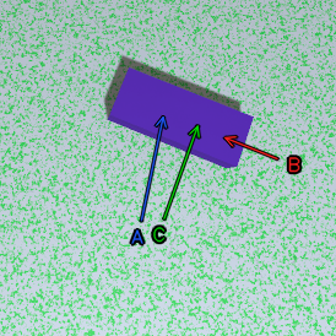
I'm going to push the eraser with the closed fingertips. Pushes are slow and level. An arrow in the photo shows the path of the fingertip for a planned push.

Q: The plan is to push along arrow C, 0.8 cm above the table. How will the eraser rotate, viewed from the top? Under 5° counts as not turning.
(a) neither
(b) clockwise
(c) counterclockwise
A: c
